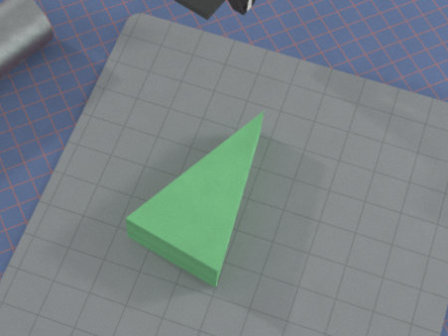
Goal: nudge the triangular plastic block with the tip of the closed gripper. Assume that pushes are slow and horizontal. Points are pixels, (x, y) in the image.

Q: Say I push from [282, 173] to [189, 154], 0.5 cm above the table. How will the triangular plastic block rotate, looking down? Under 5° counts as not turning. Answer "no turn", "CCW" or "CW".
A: CCW
